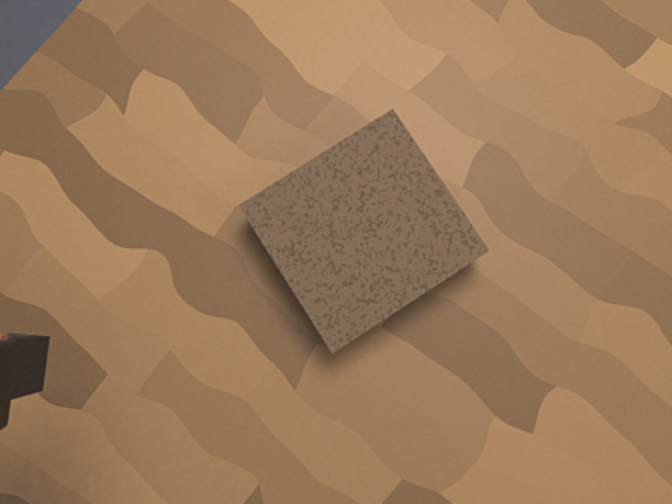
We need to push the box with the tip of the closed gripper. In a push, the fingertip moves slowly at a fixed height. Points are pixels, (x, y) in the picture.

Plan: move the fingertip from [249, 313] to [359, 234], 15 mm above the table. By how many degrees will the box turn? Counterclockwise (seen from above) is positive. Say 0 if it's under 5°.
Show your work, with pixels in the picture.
In the picture, it goes mostly right.
The center of mass is at [362, 232].
The push's line passes through the center of mass.
Pushing right, through the center of mass, slides it with almost no turn.
Answer: 0
